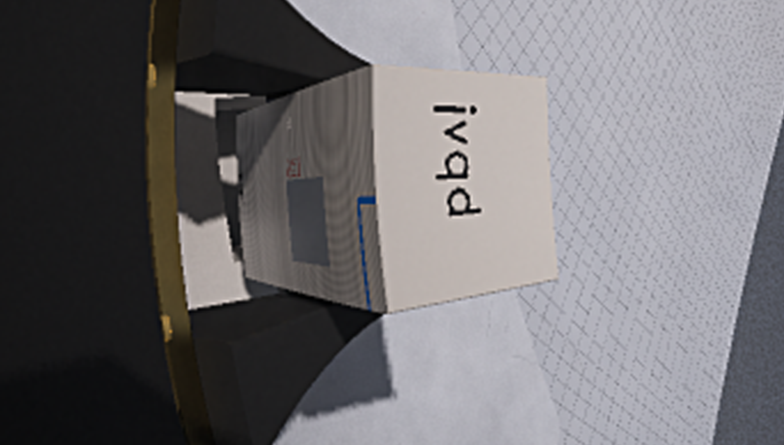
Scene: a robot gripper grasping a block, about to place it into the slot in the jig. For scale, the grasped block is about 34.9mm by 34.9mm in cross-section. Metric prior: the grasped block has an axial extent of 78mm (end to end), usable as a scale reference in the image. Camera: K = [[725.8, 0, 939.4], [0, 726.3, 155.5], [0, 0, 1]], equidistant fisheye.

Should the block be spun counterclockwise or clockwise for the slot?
Counterclockwise

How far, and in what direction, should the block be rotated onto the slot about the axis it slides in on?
5.3 degrees counterclockwise

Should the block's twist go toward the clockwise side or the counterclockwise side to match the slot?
counterclockwise

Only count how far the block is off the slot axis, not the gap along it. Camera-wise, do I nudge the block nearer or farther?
farther

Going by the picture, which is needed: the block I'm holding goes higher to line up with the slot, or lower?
higher

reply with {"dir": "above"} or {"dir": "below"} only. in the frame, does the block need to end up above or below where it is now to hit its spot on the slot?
{"dir": "above"}

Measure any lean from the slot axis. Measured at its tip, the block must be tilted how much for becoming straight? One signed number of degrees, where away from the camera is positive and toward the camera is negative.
-10.9°
